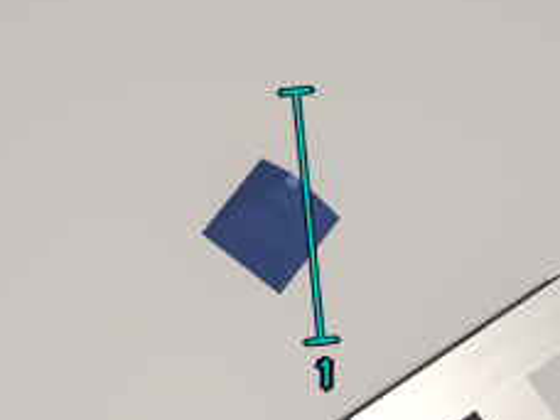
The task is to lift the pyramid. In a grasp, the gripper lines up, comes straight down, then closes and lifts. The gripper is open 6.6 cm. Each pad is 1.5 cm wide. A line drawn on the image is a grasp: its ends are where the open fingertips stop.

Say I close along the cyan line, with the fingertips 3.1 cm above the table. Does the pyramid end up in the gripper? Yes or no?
No
